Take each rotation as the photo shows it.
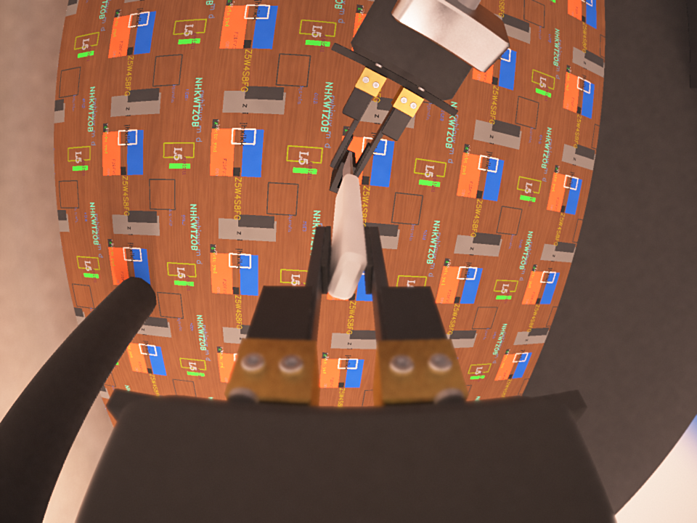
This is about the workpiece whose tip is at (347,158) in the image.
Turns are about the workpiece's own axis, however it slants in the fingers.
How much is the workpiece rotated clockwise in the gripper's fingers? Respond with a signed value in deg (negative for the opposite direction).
20

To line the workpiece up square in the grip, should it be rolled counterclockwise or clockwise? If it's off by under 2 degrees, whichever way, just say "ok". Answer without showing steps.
counterclockwise
